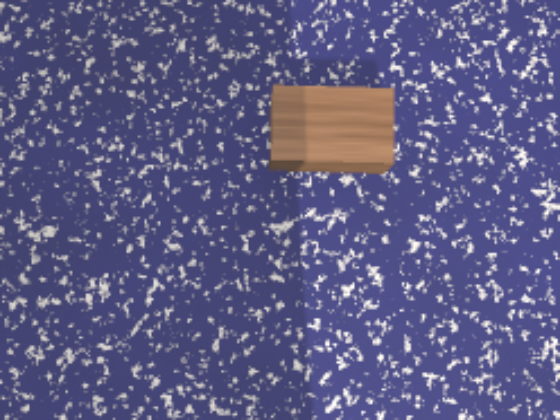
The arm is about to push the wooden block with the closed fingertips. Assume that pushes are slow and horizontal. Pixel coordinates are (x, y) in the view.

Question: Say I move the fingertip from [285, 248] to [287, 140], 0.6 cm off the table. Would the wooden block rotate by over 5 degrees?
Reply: Yes
